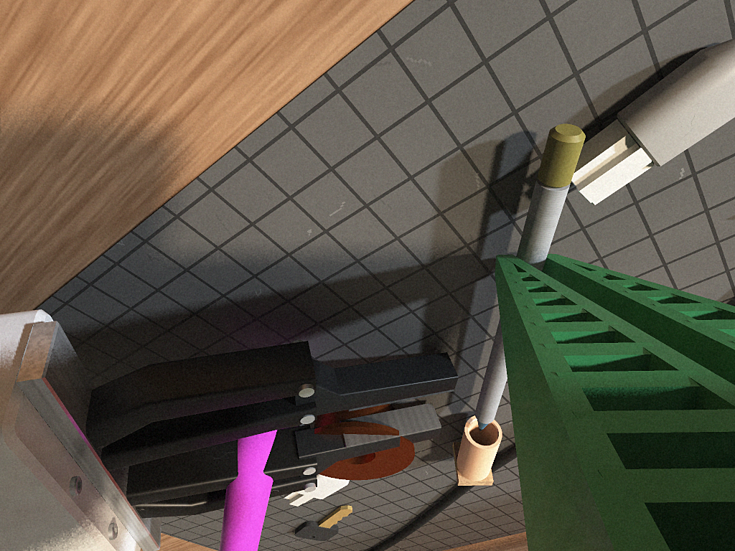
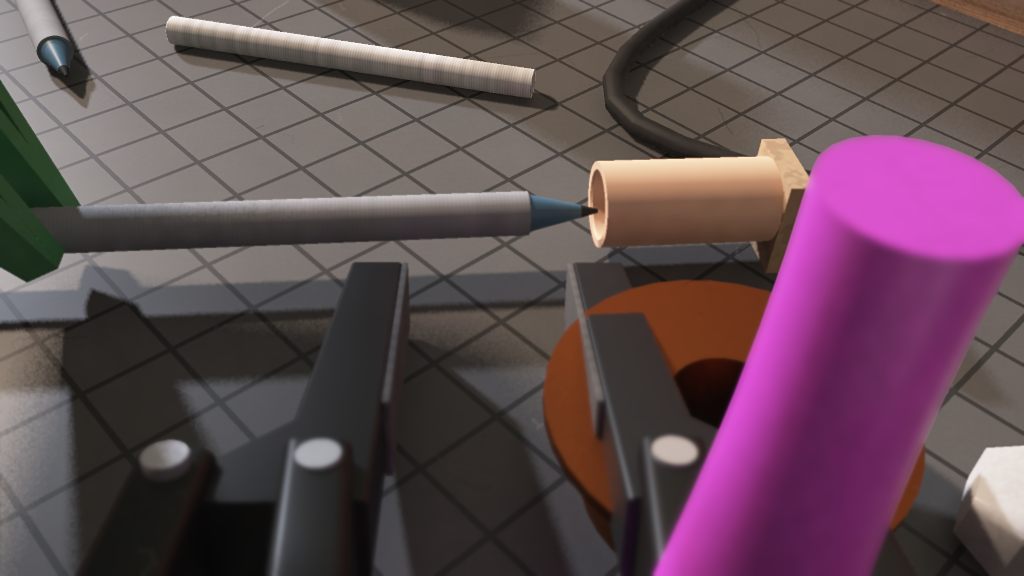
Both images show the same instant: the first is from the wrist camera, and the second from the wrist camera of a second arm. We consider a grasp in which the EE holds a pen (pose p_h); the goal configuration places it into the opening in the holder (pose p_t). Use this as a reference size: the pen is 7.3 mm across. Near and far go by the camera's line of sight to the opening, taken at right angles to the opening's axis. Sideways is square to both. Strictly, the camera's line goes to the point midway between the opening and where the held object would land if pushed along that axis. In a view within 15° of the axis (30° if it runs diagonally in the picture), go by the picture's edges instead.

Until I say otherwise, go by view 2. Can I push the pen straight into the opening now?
Yes. It's lined up and straight, so guide it straight in.
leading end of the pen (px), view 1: [480, 430]
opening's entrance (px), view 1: [483, 431]
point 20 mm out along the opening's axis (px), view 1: [491, 404]
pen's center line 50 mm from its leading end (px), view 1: [502, 354]
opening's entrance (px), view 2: [597, 204]
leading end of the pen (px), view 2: [597, 210]
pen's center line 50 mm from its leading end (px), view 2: [293, 221]
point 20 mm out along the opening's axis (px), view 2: [479, 208]
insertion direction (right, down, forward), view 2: [0.99, -0.04, 0.12]
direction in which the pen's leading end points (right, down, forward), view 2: [0.99, -0.05, 0.12]
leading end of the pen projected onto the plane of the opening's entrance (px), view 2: [598, 210]
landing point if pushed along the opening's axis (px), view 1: [480, 430]
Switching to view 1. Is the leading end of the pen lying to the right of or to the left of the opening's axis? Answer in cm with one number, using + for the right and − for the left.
-0.13
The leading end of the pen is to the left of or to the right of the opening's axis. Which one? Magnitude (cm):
left, 0.13 cm
